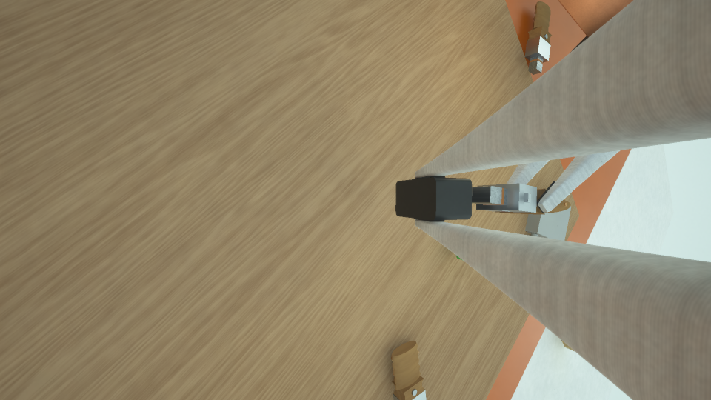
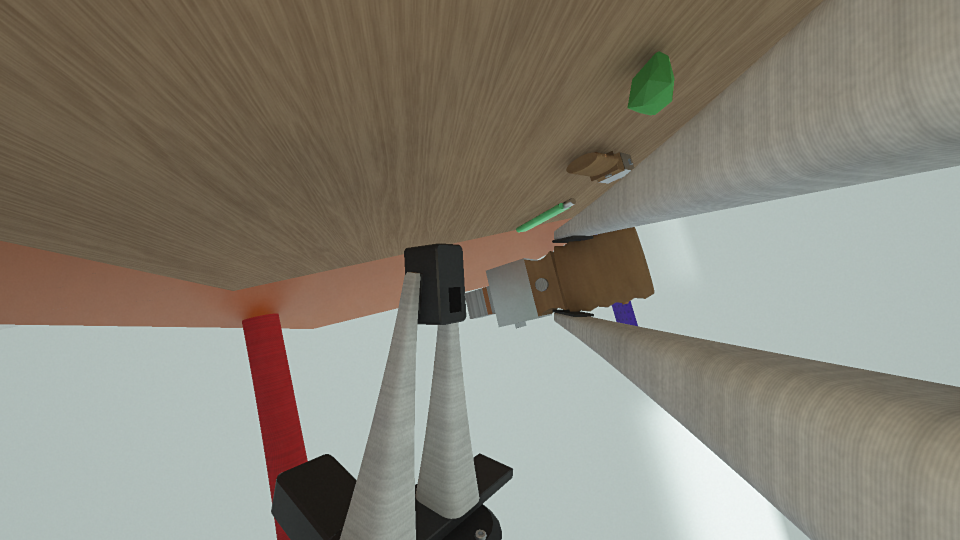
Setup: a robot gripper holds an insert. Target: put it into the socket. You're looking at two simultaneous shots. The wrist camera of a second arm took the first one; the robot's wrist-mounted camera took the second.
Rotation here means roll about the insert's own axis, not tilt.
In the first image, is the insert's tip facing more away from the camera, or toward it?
toward
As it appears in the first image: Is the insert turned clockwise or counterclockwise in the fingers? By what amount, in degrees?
counterclockwise, 0.8 degrees
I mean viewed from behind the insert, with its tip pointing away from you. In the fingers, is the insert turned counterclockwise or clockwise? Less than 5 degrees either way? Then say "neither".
neither
